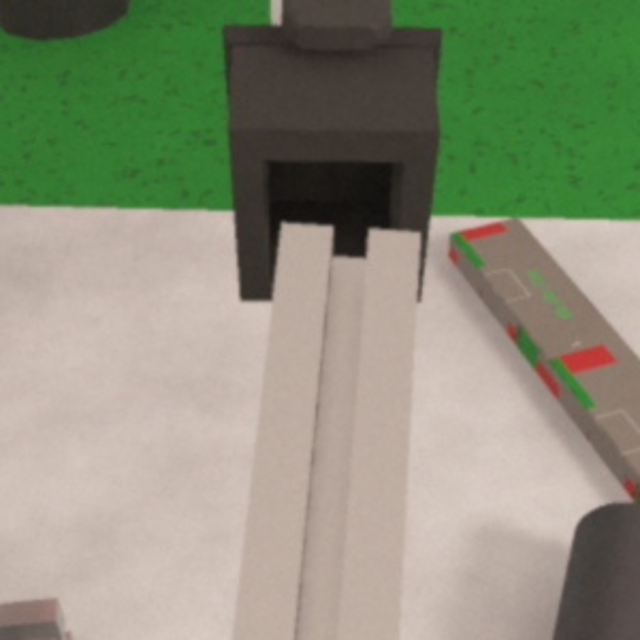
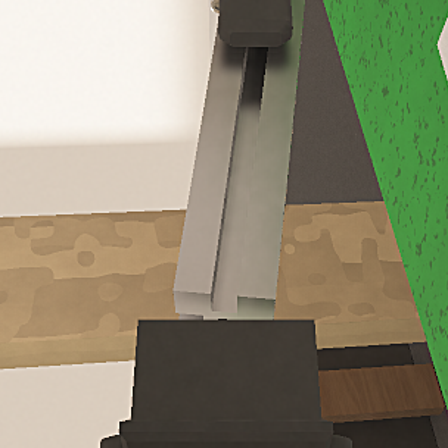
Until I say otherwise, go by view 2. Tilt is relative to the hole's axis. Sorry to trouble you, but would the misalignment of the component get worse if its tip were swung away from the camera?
Yes
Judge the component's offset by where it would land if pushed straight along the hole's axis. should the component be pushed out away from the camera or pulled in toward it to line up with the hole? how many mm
pulled in toward the camera, 2.4 mm
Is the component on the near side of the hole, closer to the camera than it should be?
No
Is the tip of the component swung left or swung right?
It's swung left.
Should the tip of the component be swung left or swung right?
It should be swung right.
